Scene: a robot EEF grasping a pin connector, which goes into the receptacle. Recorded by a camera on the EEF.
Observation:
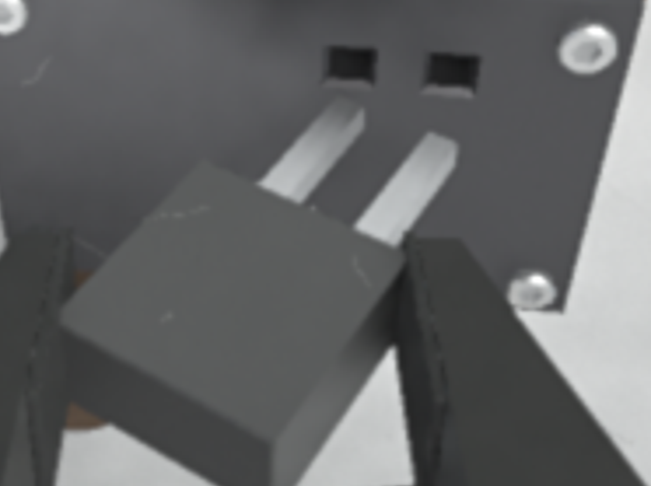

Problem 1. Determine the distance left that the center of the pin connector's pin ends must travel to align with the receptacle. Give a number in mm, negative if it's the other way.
-0.3
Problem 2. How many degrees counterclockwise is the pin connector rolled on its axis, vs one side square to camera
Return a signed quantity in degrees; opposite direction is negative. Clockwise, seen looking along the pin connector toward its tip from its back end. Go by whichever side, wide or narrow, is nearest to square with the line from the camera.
23
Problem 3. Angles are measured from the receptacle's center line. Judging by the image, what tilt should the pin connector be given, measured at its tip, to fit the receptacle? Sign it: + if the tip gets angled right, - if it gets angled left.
-26°
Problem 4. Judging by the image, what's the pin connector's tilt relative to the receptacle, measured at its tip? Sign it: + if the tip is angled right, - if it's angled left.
26°
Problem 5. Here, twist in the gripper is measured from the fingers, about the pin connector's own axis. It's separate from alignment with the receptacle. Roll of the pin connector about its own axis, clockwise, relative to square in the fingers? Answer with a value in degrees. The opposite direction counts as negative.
-1
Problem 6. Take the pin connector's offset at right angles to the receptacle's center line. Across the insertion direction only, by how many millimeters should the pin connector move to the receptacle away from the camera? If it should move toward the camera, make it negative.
-4.2 mm
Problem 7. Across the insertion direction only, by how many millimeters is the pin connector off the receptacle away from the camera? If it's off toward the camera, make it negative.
+4.2 mm
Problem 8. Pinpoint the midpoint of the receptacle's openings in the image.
[399, 71]
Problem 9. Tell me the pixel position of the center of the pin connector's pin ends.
[395, 130]
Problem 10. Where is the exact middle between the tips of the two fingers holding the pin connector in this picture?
[236, 286]
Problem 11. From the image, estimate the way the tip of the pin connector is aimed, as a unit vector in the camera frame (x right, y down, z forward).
[0.56, -0.57, 0.61]
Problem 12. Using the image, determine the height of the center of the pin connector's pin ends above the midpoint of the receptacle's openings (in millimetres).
5.8 mm
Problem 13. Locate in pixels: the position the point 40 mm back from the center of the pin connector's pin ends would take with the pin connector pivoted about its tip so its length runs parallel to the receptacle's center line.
[386, 413]
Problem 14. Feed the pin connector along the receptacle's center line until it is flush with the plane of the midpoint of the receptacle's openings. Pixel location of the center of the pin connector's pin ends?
[396, 98]
